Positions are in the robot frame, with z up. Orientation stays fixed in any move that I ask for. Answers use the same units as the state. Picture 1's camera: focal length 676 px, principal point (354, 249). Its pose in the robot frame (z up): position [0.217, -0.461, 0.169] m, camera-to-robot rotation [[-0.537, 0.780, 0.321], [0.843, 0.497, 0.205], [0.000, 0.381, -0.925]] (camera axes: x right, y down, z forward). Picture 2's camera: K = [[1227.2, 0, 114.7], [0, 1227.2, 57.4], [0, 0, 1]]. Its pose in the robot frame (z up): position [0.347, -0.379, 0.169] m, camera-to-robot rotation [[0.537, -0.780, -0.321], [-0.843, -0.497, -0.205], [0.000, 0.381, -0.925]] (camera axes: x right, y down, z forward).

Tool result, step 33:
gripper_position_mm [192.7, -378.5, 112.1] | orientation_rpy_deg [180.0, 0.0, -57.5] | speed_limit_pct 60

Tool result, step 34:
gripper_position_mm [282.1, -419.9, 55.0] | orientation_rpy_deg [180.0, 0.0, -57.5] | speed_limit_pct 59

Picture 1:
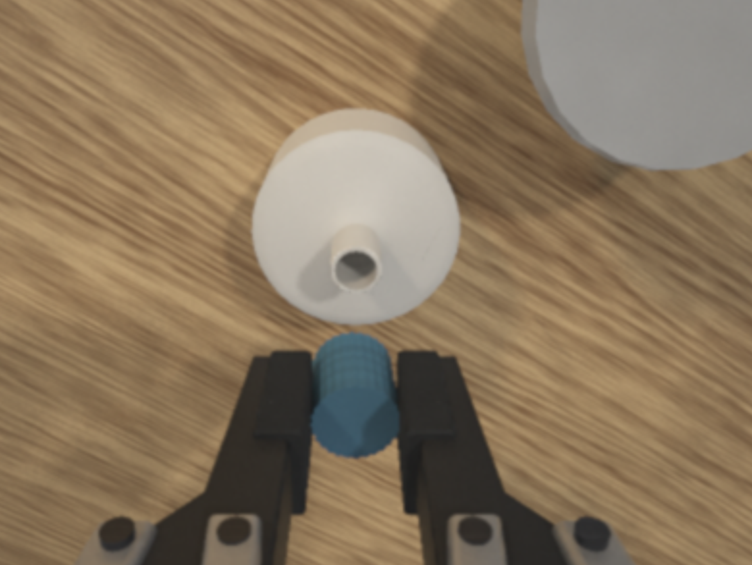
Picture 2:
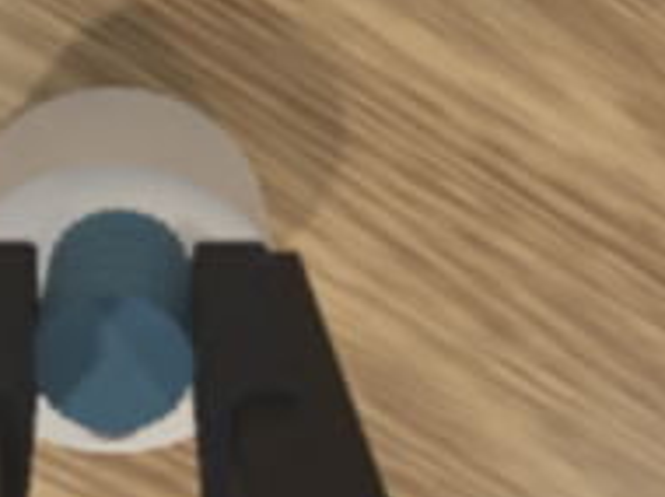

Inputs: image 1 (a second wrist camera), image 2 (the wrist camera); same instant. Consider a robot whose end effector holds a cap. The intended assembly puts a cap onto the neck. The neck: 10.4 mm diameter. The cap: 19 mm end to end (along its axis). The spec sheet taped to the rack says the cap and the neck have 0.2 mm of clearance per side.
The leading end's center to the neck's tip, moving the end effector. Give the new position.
[263.7, -430.6, 53.4]
